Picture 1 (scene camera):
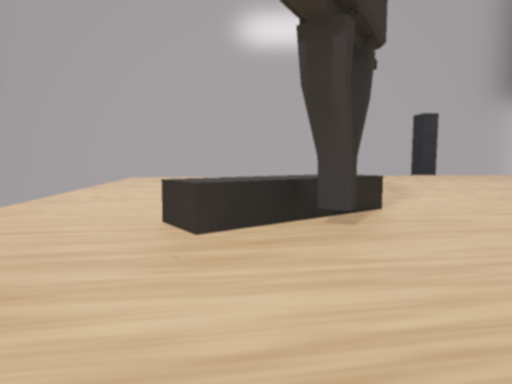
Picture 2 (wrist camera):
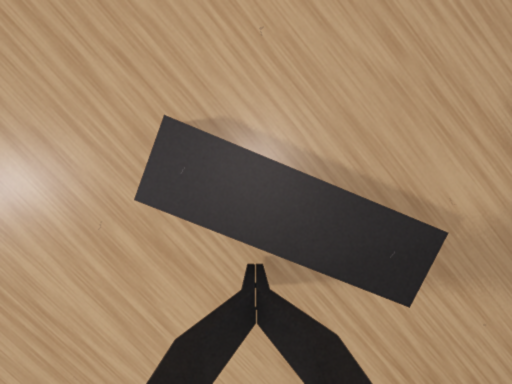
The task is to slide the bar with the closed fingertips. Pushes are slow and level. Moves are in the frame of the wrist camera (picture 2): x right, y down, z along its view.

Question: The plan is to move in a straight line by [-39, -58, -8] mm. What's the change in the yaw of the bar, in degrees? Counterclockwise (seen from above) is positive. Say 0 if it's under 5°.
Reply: -17

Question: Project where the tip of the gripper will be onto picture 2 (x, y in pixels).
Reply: [174, 165]

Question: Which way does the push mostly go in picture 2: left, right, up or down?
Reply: up

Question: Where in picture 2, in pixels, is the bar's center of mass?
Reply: [290, 211]

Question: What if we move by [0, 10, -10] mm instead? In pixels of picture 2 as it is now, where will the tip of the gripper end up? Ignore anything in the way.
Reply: [255, 307]
